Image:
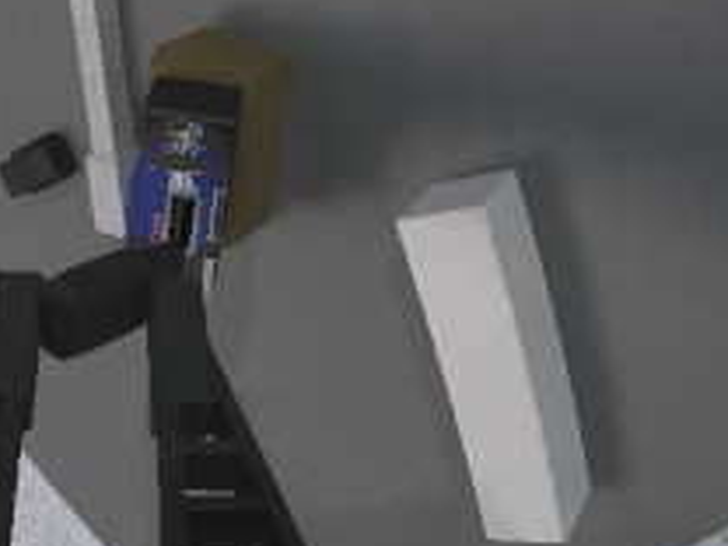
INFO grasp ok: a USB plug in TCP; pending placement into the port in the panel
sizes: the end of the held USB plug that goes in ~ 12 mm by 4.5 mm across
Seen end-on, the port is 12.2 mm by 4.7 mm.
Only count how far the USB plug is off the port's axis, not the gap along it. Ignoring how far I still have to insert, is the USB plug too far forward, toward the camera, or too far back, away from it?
It's too far back.
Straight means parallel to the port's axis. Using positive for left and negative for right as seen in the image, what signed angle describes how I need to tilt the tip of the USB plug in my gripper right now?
31°
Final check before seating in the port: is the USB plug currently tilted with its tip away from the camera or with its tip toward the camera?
It is tilted with its tip 9° away from the camera.
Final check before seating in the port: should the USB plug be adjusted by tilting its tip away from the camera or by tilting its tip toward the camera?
It should be adjusted by tilting its tip 9° toward the camera.
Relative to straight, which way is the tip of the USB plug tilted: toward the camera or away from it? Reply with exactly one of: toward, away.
away
